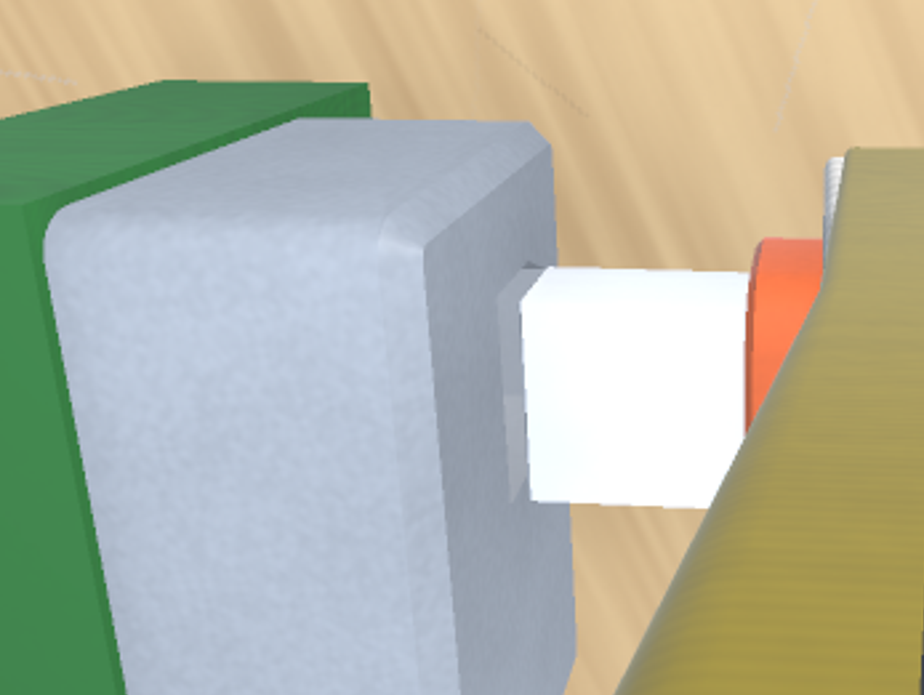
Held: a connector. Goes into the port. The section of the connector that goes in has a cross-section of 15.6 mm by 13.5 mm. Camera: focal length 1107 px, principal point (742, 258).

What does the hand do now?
It's lined up and straight, so push it straight in.
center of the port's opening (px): (529, 366)
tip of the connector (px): (545, 367)
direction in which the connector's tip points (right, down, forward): [-1.00, -0.03, 0.06]
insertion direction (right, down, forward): [-1.00, -0.02, 0.07]
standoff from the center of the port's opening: 1.3 mm
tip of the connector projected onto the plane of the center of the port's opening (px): (528, 367)
